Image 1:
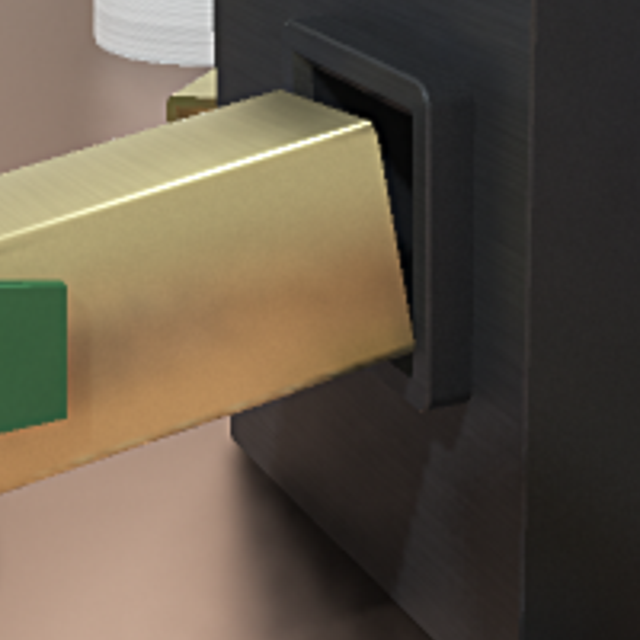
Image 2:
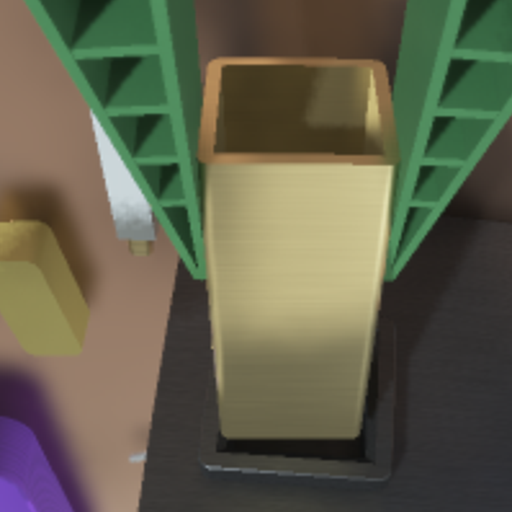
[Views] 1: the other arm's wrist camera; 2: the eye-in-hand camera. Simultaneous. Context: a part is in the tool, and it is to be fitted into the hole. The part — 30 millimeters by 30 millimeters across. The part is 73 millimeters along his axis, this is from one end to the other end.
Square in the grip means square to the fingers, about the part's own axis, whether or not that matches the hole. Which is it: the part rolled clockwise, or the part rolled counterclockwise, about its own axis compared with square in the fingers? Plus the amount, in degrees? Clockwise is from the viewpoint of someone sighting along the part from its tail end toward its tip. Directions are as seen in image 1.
0°
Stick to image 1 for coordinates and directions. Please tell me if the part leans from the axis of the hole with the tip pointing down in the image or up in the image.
Up
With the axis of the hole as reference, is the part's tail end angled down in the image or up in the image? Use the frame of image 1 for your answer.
Down
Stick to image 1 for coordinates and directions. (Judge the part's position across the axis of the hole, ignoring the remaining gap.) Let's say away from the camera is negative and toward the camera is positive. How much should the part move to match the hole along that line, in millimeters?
-2.3 mm
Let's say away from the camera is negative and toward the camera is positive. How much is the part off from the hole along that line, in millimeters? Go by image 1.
+2.3 mm
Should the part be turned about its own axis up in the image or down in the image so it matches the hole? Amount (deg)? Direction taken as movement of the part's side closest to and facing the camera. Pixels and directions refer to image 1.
5° down
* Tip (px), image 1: (343, 217)
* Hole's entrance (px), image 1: (350, 209)
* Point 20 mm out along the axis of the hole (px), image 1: (205, 234)
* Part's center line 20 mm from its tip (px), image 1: (199, 264)
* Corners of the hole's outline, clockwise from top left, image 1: (298, 67), (404, 122), (405, 360), (304, 283)
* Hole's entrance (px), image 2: (300, 387)
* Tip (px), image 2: (290, 381)
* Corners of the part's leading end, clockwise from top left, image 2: (224, 330), (353, 330), (361, 438), (220, 438)
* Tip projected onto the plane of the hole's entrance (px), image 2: (289, 386)
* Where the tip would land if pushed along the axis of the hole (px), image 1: (358, 214)
